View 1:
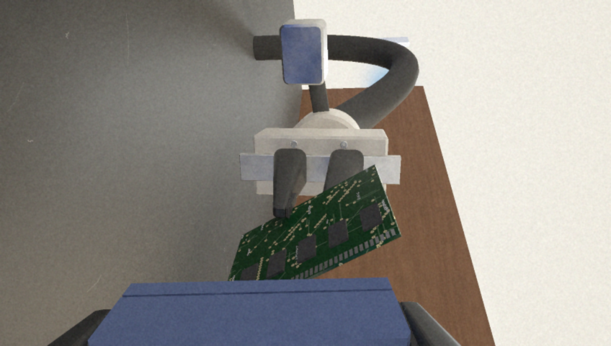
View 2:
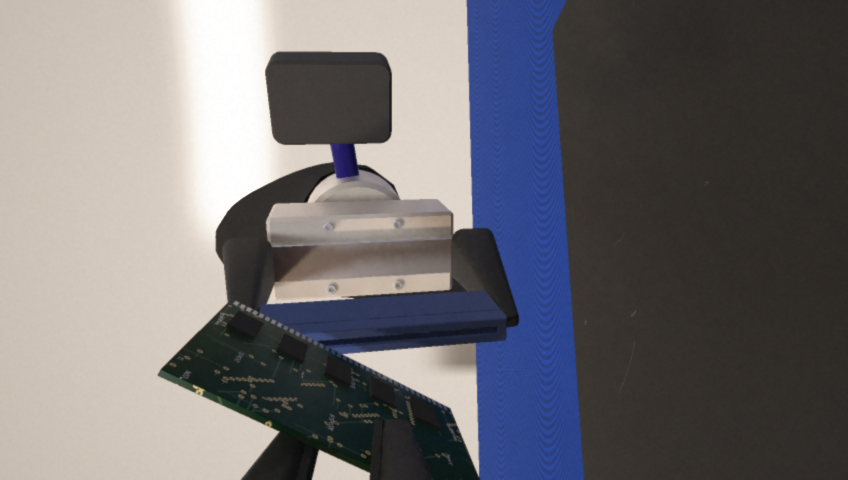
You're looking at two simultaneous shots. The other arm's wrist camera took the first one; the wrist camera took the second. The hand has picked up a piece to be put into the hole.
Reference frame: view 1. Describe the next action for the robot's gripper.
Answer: Tilt the piece's back end 2 deg to the left and 9 deg further from the camera, pivoting on its leading end. Roll it 31 deg anticlockwise, as seen from its back end. Shift the piece 13.7 mm to the left. Then push it straight in.
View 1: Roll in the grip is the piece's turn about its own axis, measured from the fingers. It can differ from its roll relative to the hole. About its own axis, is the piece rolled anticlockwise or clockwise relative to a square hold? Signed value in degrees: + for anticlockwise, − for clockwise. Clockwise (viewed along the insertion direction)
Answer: -30
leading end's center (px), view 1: [302, 282]
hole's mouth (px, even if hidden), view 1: [261, 291]
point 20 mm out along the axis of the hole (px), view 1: [265, 261]
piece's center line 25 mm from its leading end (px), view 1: [304, 241]
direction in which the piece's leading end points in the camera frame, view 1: [-0.02, 0.41, -0.91]
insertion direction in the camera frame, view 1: [0.03, 0.28, -0.96]
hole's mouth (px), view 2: [385, 339]
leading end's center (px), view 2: [344, 357]
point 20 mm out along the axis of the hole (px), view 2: [392, 369]
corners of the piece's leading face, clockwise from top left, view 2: [236, 301], [445, 405], [443, 409], [234, 305]
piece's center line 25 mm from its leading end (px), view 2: [342, 389]
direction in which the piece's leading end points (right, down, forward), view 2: [-0.14, -0.12, 0.98]
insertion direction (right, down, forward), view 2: [-0.19, -0.26, 0.95]
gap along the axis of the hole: 7.3 mm
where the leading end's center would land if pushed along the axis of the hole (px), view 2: [343, 347]
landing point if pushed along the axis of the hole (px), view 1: [302, 294]
